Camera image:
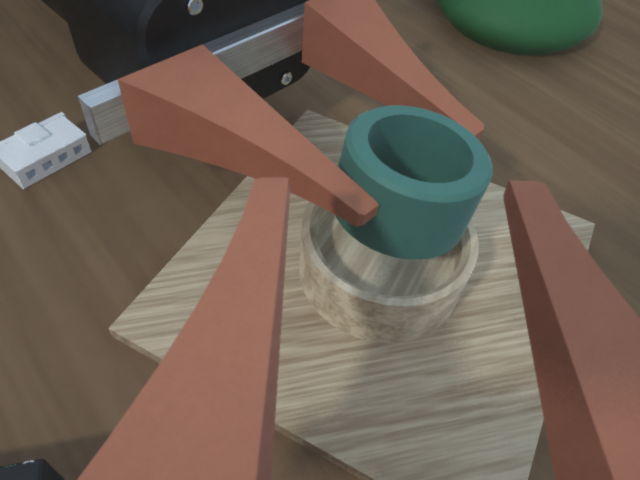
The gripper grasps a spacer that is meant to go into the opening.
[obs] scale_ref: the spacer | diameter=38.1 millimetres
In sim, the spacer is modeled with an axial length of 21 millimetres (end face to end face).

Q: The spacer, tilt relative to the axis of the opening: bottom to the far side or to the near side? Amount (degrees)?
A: 5.8° to the near side
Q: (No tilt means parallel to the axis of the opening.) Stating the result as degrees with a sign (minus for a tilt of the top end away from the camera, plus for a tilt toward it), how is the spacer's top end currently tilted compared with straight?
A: -5.8°
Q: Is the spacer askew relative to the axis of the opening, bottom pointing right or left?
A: Left
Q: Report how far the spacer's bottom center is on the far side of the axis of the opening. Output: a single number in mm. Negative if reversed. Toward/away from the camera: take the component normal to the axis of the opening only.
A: 2.5
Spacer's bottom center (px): (398, 207)
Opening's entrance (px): (390, 230)
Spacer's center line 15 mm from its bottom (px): (413, 166)
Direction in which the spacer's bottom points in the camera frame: [-0.17, 0.68, 0.71]
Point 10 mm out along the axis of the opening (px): (396, 206)
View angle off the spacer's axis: 49.6°
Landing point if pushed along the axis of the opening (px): (393, 224)
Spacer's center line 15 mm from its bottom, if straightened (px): (408, 168)
